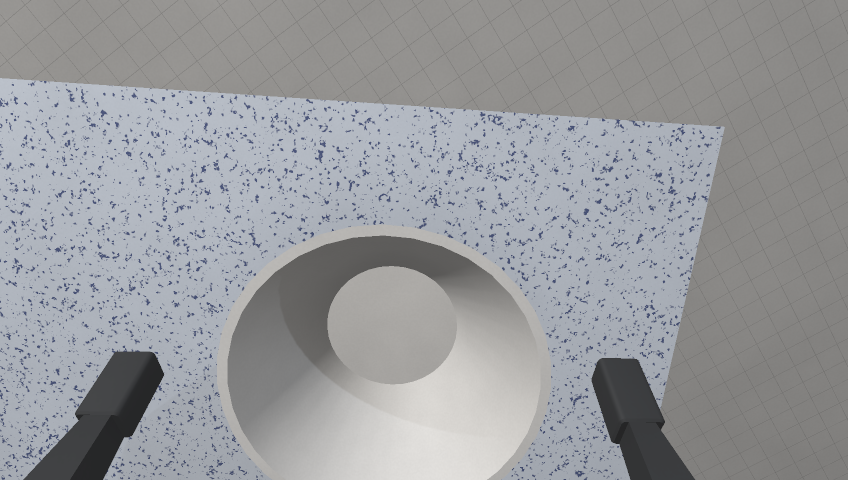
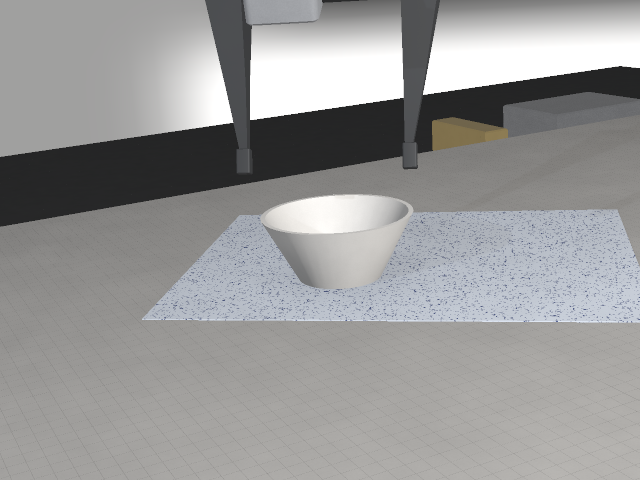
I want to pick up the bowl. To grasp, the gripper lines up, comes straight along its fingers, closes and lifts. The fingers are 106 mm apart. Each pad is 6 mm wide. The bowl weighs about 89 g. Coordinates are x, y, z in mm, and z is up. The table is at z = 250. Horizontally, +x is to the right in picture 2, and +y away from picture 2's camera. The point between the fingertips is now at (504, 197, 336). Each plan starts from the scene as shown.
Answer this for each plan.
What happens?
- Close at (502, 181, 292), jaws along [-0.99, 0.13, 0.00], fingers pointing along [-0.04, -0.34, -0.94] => It slips out as the fingers close.
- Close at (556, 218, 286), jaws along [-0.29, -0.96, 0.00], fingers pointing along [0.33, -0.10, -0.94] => It slips out as the fingers close.
